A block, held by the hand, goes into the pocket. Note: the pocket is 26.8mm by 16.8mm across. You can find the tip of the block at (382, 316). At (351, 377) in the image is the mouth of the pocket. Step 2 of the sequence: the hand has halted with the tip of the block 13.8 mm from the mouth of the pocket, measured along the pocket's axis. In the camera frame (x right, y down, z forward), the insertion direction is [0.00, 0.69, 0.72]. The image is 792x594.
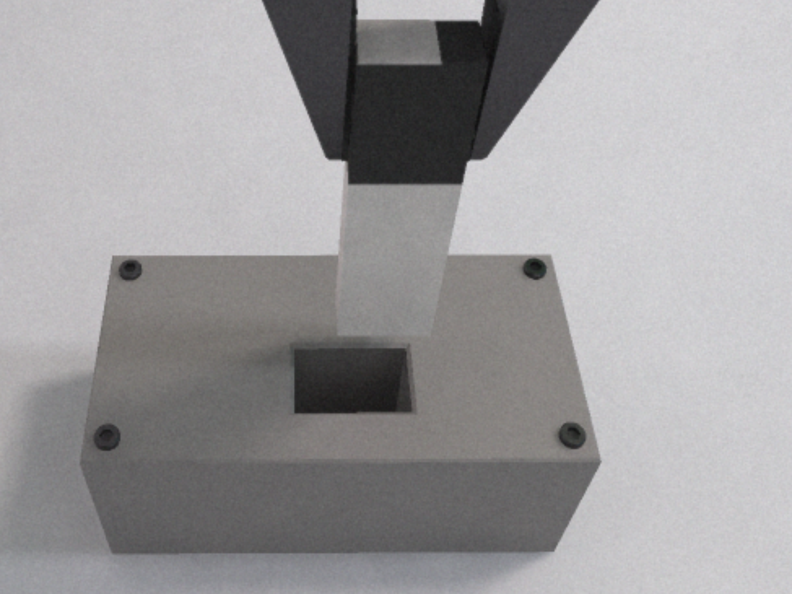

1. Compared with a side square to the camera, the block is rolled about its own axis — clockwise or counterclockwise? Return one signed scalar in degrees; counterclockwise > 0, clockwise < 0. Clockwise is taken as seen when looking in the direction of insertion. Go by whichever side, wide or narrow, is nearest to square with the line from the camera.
10

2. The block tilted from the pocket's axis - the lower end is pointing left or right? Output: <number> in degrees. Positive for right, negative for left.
0

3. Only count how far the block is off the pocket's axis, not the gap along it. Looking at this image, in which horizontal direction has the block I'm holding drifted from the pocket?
To the right.

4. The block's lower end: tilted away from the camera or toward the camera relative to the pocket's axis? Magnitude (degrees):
Away, 1 degree

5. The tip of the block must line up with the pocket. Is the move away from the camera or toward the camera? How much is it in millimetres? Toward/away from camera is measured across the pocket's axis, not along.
Toward, 8.7 mm

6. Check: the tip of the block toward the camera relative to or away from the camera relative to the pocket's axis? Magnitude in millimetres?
Away, 8.7 mm
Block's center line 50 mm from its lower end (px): (401, 173)
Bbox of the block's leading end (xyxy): [335, 295, 430, 337]
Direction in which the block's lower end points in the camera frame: [0.00, 0.68, 0.74]
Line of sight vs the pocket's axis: 30 degrees
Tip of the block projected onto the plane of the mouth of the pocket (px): (378, 348)
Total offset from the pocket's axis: 10.2 mm
